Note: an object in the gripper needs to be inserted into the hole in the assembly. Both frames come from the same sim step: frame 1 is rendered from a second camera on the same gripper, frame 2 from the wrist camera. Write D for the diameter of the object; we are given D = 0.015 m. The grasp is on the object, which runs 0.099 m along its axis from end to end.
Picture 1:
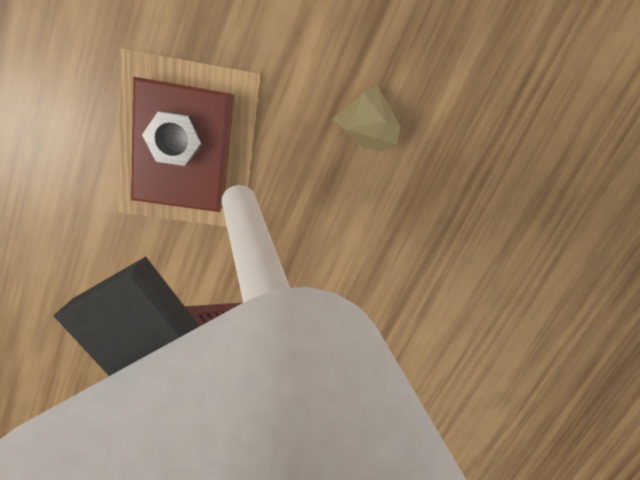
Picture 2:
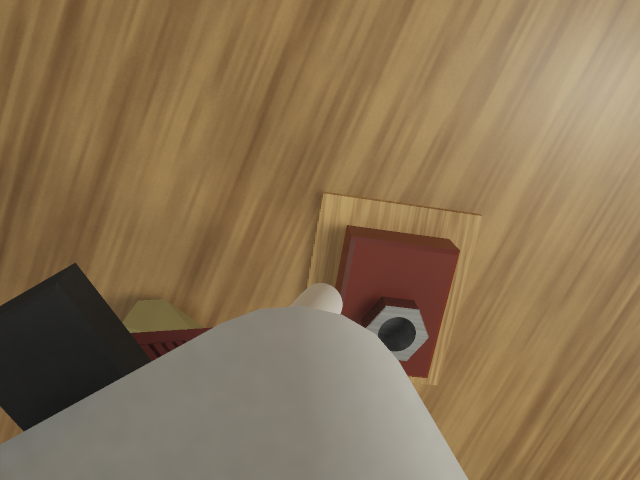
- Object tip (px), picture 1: (238, 200)
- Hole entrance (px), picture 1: (171, 139)
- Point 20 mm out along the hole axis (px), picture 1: (158, 142)
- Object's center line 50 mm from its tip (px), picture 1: (257, 262)
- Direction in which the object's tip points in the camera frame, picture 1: [-0.30, -0.52, 0.80]
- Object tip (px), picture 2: (321, 304)
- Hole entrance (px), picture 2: (396, 334)
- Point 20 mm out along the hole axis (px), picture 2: (408, 359)
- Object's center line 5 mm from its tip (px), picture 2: (319, 306)
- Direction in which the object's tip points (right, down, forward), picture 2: [0.14, -0.08, 0.99]
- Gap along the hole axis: 22.5 mm
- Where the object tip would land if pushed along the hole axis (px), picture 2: (316, 279)
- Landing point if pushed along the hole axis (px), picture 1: (244, 190)

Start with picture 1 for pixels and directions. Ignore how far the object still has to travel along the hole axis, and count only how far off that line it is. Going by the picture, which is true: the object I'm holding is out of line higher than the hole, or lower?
lower

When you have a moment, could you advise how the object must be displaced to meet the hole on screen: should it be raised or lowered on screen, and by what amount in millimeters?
Raised, 25.4 mm

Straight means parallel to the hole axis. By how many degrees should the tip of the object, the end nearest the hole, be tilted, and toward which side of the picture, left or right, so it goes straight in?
13° to the right

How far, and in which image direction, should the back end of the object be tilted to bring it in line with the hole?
13° to the left

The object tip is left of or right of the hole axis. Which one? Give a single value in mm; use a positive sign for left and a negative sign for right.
-33.0

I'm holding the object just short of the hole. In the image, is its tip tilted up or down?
Up

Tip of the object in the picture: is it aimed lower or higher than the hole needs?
higher

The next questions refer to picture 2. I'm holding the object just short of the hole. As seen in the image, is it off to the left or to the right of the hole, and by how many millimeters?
To the left, 23.5 mm

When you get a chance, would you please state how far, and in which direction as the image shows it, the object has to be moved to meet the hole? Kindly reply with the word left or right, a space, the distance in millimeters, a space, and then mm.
right 23.5 mm
